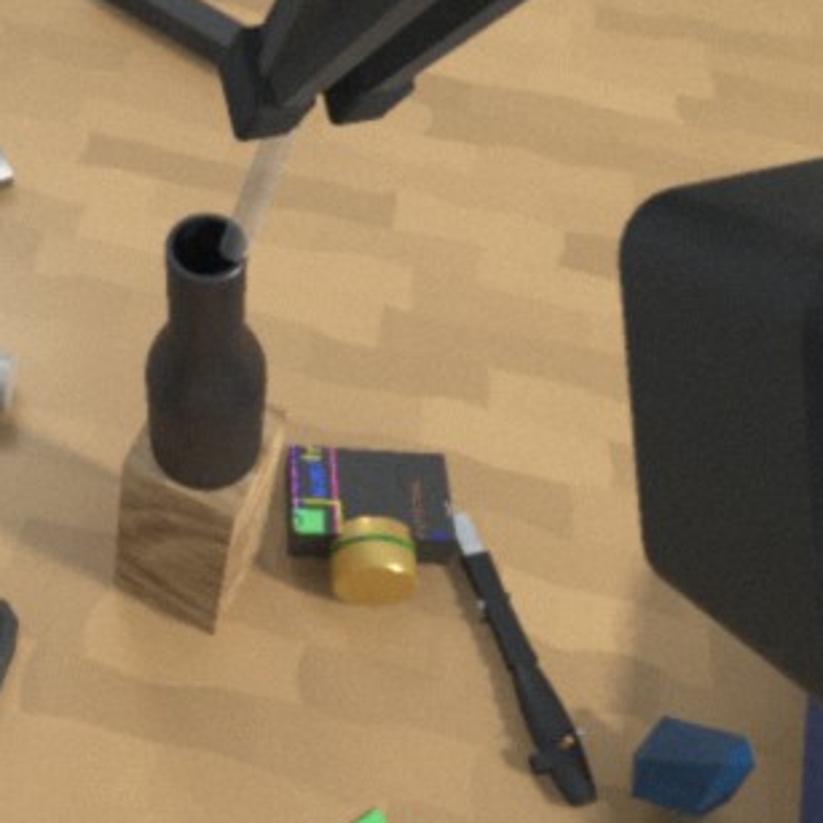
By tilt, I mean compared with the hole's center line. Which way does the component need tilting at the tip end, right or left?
Right
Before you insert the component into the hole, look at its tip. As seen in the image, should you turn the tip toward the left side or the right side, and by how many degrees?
The right side, 12 degrees
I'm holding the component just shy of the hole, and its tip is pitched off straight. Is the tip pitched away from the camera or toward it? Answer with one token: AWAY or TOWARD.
TOWARD
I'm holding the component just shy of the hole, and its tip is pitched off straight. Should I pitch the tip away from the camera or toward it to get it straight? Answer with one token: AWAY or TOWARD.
AWAY
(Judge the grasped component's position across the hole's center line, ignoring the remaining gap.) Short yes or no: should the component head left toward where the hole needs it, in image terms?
Yes
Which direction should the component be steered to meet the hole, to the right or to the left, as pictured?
It should be steered to the left.
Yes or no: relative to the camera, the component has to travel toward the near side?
No
